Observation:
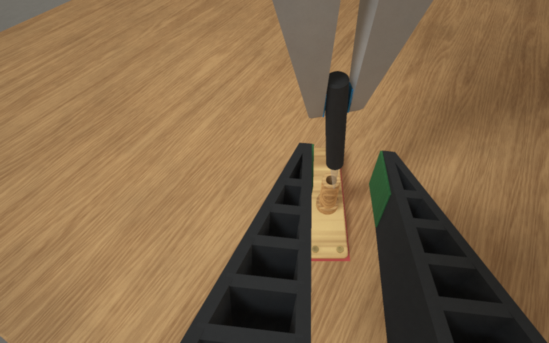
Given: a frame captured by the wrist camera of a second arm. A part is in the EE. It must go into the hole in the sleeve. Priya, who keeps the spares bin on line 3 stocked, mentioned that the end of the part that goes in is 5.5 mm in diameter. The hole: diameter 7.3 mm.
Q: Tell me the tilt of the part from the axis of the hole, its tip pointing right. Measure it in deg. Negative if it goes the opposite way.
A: +4.6
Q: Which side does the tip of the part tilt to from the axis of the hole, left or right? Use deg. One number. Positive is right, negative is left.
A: +4.6
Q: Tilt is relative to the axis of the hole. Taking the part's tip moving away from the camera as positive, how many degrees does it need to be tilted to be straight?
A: -1.8°
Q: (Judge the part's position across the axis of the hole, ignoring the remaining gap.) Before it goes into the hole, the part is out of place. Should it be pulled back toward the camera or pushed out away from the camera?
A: Pushed out
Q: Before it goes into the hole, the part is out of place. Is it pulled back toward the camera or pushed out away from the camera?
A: Pulled back
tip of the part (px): (334, 188)
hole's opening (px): (331, 180)
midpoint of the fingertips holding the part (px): (334, 111)
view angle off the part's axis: 28.2°
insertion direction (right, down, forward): [0.05, 0.53, 0.85]
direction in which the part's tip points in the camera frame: [0.14, 0.51, 0.85]
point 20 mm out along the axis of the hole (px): (334, 163)
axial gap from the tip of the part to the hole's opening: 1.7 mm
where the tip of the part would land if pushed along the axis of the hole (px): (333, 189)
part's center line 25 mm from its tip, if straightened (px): (338, 167)
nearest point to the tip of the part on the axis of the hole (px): (331, 178)
